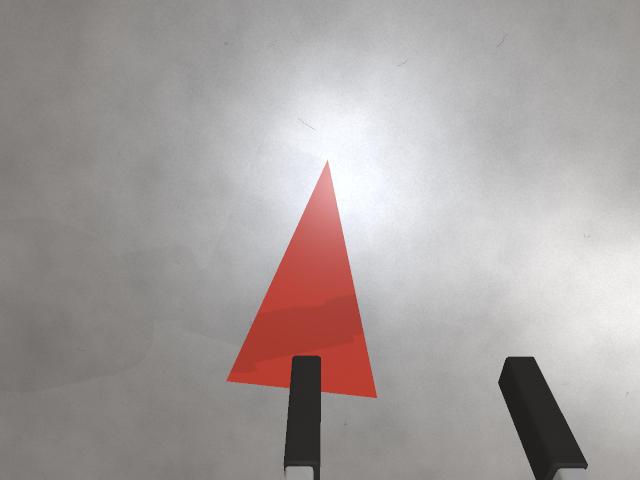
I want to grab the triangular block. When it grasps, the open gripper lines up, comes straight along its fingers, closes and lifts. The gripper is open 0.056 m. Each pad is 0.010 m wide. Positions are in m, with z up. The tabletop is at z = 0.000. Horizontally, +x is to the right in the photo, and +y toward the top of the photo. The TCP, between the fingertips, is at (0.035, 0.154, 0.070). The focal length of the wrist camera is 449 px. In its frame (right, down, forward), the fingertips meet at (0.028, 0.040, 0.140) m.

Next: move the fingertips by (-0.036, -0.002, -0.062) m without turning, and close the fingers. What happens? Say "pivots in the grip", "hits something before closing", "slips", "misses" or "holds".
hits something before closing

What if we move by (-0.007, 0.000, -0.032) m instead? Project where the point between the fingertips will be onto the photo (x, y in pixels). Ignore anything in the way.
(376, 333)

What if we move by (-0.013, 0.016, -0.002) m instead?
(368, 318)
